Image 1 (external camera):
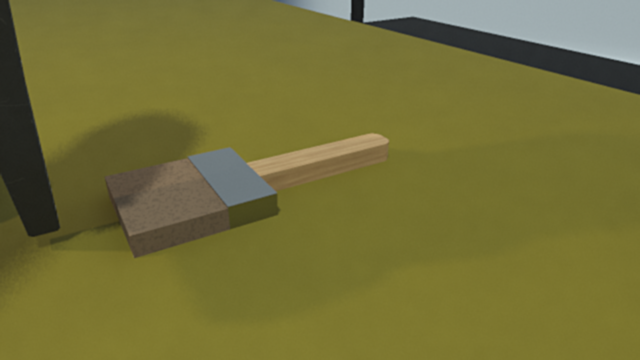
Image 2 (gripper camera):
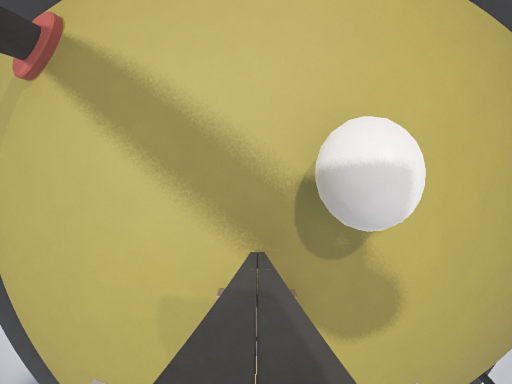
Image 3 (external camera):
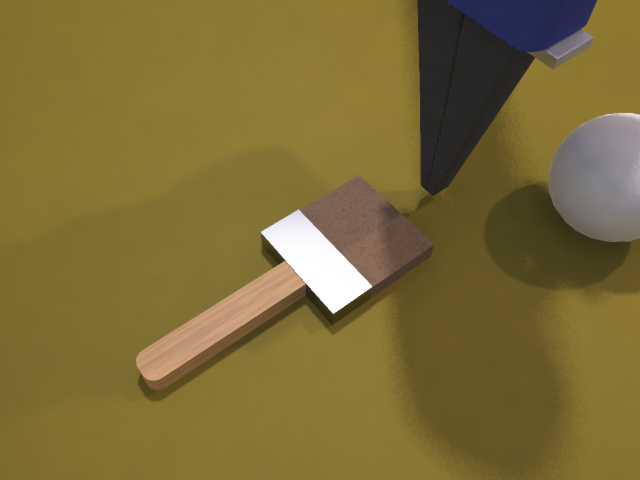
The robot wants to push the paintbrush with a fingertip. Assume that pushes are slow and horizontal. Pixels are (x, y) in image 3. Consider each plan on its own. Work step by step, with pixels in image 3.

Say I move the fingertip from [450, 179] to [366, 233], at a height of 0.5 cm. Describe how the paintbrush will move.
Center of mass: [308, 269]
The line of the push goes through the center of mass.
That leaves almost no lever to turn it.
Answer: It slides along with almost no turn.

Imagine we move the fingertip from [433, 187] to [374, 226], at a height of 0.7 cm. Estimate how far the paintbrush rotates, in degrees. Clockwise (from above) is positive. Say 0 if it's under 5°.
Center of mass: [308, 269]
The line of the push goes through the center of mass.
That leaves almost no lever to turn it.
Answer: 0

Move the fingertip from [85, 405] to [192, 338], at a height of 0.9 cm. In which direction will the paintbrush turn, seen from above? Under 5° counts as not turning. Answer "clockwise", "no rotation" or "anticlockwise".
Center of mass: [308, 269]
Looking along the push, its line passes 0.1 cm left of the center of mass.
That leaves almost no lever to turn it.
Answer: no rotation

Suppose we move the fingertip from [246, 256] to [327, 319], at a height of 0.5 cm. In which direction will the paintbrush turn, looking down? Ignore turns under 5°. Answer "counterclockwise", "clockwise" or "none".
Center of mass: [308, 269]
Looking along the push, its line passes 1.6 cm right of the center of mass.
Pushing on the right turns it counterclockwise.
Answer: counterclockwise

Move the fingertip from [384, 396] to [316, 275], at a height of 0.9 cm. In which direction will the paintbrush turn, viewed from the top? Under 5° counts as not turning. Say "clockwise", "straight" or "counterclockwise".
Center of mass: [308, 269]
Looking along the push, its line passes 0.1 cm right of the center of mass.
That leaves almost no lever to turn it.
Answer: straight

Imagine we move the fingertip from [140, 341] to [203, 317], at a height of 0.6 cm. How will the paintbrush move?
Center of mass: [308, 269]
Looking along the push, its line passes 0.5 cm right of the center of mass.
The fingertip meets that side 76° from head-on, so it slides along it, and the force ends up near the center of mass.
Answer: It slides along with almost no turn.

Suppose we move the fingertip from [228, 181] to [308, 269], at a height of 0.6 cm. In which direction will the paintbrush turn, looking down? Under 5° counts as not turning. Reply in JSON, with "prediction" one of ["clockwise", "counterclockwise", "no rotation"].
Center of mass: [308, 269]
The line of the push goes through the center of mass.
That leaves almost no lever to turn it.
Answer: {"prediction": "no rotation"}

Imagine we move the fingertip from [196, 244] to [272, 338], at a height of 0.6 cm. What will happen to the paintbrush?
Center of mass: [308, 269]
Looking along the push, its line passes 3.9 cm right of the center of mass.
Pushing on the right turns it counterclockwise.
Answer: It slides, and turns counterclockwise by about 25° (seen from above).
